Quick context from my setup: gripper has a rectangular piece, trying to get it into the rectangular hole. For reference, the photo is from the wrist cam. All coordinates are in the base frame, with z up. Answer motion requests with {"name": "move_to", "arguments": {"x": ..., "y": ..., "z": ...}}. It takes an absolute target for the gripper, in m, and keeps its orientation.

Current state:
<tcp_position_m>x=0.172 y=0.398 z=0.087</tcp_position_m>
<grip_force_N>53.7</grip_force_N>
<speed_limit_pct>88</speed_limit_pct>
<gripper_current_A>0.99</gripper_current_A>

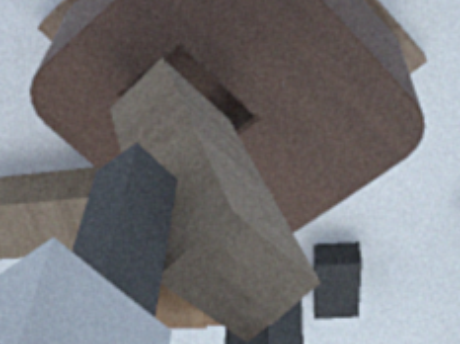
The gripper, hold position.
{"name": "move_to", "arguments": {"x": 0.172, "y": 0.398, "z": 0.087}}
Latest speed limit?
88%
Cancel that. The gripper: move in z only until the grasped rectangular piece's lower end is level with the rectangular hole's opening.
{"name": "move_to", "arguments": {"x": 0.172, "y": 0.398, "z": 0.081}}
